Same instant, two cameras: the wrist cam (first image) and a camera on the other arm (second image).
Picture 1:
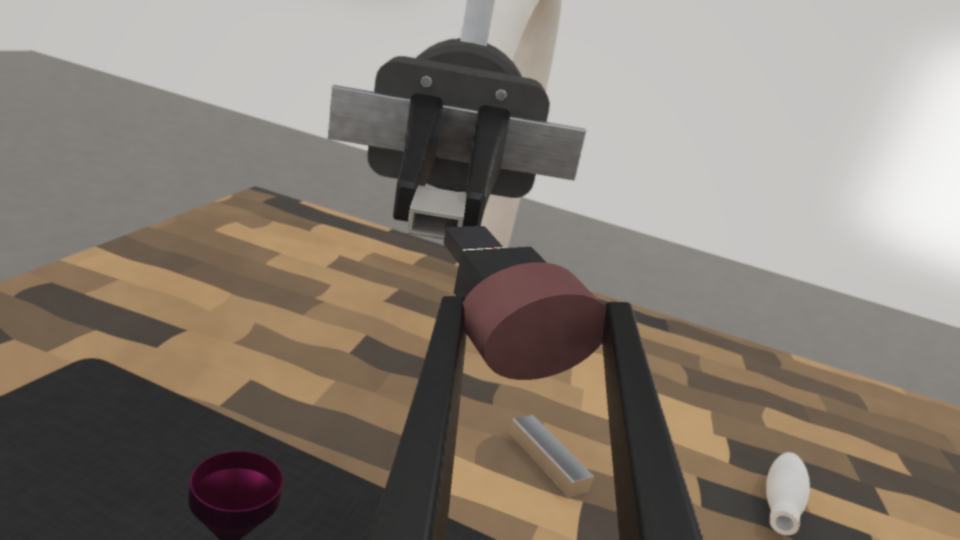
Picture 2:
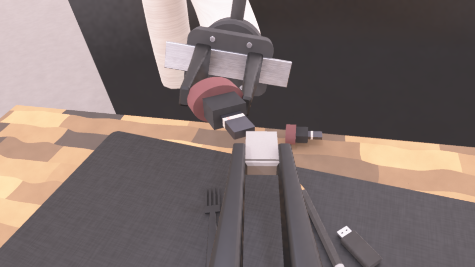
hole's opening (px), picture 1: x=434, y=225
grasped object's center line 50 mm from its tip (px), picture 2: x=211, y=95
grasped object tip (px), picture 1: x=463, y=233
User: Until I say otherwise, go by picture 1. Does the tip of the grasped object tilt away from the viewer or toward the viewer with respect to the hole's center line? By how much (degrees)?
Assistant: toward, 7 degrees
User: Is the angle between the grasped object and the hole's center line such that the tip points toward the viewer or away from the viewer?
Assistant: toward
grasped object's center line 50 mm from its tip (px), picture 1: x=548, y=337
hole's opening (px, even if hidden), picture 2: x=261, y=136
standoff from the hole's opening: 3 mm
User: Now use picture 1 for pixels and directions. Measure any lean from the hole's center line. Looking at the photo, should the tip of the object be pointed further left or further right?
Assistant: It should be pointed further right.
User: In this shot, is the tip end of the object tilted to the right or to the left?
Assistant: It's tilted to the left.
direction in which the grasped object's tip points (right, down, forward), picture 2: [0.41, 0.49, -0.77]
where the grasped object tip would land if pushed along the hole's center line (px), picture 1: x=464, y=230
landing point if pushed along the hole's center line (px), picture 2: x=244, y=136
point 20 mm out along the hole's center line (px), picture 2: x=260, y=113
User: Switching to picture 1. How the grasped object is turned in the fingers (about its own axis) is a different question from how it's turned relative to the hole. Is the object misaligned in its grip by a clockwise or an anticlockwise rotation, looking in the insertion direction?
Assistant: Clockwise
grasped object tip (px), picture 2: x=244, y=133
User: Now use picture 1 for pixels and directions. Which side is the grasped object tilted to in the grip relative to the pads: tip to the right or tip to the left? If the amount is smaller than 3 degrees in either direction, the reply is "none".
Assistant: left
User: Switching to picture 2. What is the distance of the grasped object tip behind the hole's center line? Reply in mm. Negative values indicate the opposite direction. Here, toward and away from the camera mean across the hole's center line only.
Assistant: 0
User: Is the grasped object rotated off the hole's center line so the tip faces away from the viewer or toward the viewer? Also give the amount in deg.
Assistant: toward, 7 degrees
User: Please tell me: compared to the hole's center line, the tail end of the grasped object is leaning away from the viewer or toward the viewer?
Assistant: away
